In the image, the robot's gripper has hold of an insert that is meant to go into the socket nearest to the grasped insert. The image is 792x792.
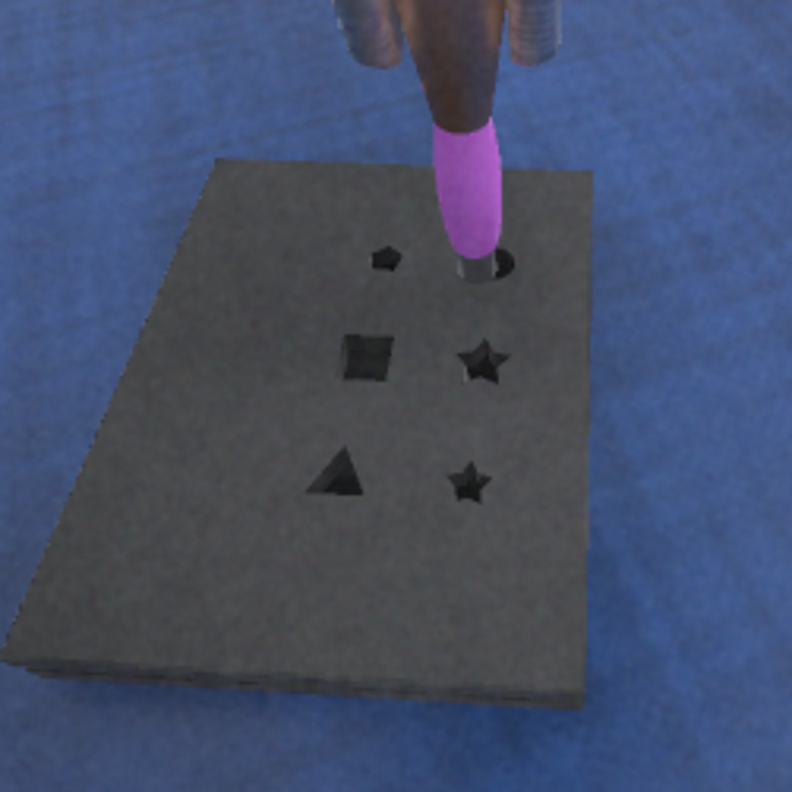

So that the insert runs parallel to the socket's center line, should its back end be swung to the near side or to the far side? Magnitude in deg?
near side, 1°

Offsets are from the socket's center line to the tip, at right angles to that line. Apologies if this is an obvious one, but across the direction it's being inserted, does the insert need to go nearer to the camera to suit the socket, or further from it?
further

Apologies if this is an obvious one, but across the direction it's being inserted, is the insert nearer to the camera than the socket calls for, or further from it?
nearer

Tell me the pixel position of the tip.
(477, 270)

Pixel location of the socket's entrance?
(493, 263)

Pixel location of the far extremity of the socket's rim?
(492, 247)

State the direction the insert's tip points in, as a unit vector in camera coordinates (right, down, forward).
[0.00, 0.63, 0.77]

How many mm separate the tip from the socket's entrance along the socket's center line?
5 mm

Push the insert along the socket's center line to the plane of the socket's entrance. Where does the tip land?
(480, 291)
